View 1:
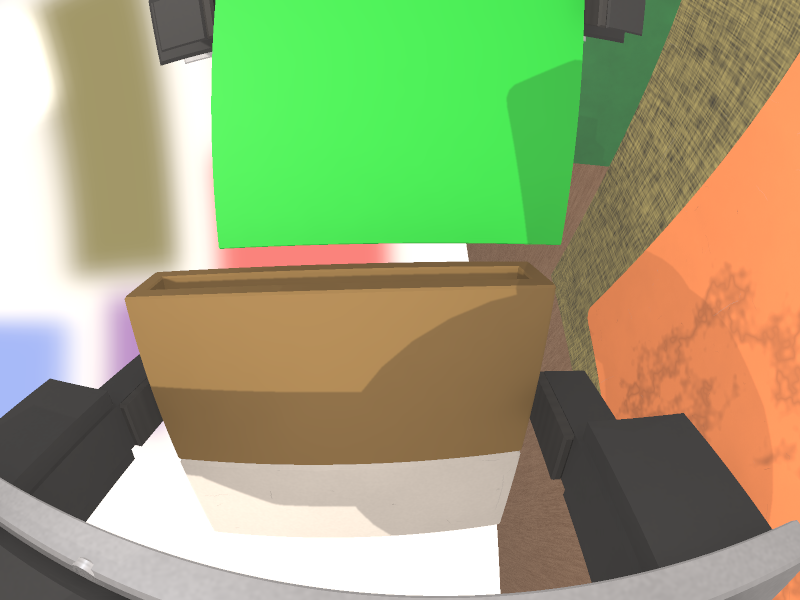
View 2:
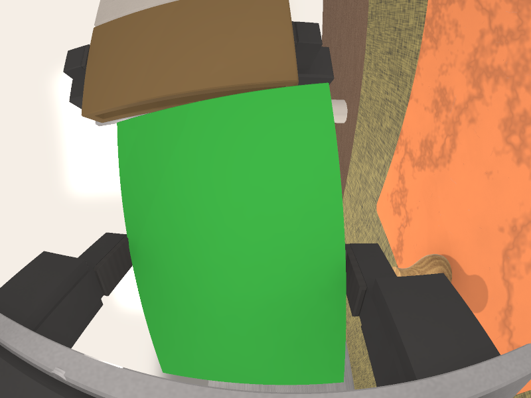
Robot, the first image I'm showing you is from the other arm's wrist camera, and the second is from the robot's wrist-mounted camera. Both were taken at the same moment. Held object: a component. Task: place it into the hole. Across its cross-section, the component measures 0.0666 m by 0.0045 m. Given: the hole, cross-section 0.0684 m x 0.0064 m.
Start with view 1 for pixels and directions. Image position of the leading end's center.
(401, 240)

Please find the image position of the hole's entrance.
(333, 275)

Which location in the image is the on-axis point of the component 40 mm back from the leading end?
(412, 22)

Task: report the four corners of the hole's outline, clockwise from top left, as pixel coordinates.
(147, 289), (162, 277), (518, 266), (531, 278)

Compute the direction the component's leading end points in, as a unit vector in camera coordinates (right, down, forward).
[-0.05, 0.91, 0.42]

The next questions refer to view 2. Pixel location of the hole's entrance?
(180, 101)

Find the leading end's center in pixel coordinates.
(211, 101)

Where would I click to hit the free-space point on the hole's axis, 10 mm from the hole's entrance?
(180, 130)

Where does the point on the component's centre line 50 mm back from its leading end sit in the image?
(229, 271)

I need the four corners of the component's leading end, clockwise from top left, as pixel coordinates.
(116, 122), (328, 82), (327, 87), (125, 124)

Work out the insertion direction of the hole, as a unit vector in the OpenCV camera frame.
[-0.06, -1.00, -0.05]

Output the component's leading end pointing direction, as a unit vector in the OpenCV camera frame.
[-0.10, -0.99, -0.07]

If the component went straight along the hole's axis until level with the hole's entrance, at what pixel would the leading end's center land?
(211, 88)

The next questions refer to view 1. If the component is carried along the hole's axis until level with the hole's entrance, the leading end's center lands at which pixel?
(401, 261)

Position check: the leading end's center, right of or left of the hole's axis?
Right

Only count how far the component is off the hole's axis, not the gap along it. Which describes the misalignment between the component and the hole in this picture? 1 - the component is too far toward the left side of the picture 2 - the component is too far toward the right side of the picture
2

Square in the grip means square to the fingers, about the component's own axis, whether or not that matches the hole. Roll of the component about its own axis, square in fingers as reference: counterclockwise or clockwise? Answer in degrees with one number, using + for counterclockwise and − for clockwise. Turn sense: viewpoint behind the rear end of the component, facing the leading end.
5

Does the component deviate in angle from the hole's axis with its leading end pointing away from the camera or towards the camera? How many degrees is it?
Away, 1°

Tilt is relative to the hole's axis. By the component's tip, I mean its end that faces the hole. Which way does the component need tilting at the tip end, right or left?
Right

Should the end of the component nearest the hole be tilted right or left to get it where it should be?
right

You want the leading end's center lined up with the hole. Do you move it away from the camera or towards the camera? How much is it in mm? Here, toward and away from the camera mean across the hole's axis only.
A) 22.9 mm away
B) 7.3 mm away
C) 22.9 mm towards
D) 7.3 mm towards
D

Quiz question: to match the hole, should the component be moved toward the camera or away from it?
Toward it

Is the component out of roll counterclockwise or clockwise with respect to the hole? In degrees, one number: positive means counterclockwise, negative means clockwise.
6

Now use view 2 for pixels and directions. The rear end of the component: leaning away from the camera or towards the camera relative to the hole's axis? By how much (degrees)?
Away, 1°

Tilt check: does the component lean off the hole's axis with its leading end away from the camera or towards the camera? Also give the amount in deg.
Towards, 1°
